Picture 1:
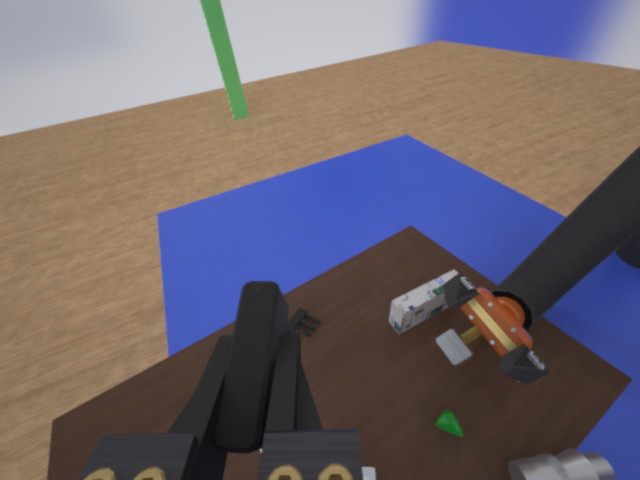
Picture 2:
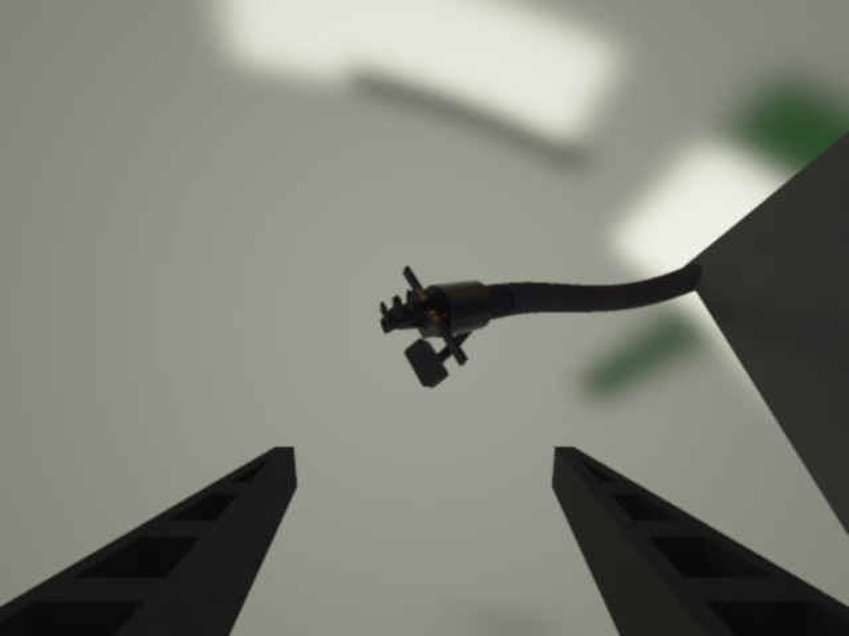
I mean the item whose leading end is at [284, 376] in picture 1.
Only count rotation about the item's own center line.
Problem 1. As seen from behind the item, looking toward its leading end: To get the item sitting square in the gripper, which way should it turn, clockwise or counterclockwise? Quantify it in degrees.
3 deg counterclockwise
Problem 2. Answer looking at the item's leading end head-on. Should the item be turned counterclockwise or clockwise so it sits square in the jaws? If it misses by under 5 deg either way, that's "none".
none
